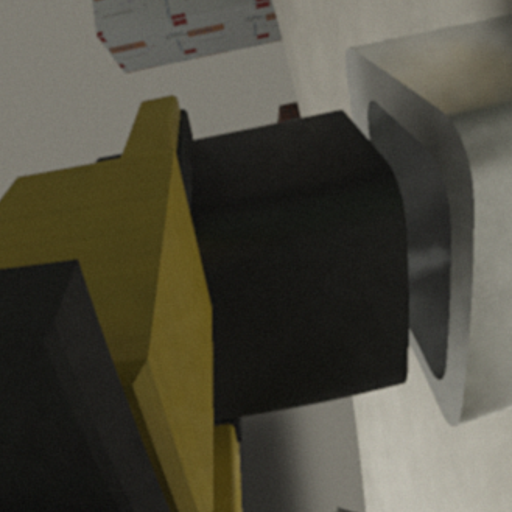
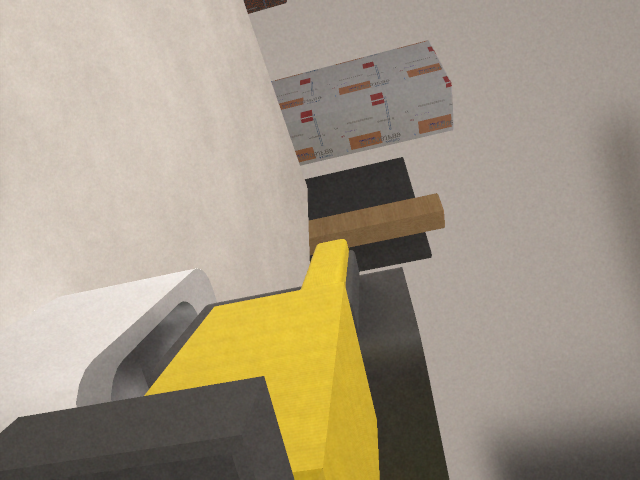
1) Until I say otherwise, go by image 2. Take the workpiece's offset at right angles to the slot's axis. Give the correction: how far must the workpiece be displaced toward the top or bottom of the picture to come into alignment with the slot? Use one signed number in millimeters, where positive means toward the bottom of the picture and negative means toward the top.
-1.2 mm
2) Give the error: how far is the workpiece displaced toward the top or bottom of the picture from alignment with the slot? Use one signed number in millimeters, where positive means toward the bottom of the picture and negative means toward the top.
+1.2 mm
